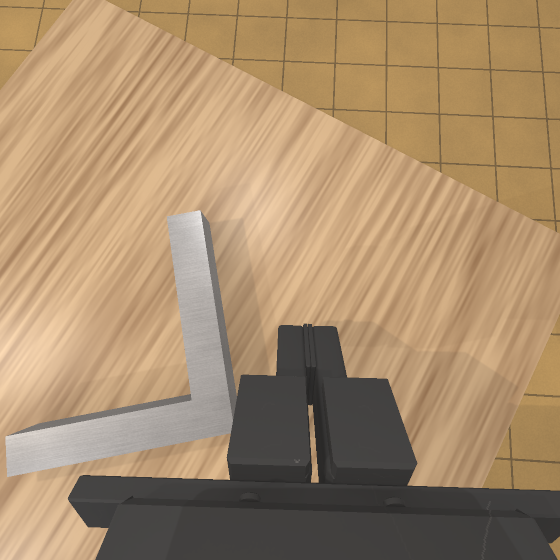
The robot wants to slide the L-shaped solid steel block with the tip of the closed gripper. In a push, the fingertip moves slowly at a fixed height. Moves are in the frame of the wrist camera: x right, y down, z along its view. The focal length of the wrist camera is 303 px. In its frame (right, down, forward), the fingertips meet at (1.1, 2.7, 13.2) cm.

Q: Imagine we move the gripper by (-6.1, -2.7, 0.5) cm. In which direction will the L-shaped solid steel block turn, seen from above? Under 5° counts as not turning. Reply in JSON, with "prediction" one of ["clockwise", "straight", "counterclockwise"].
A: {"prediction": "counterclockwise"}
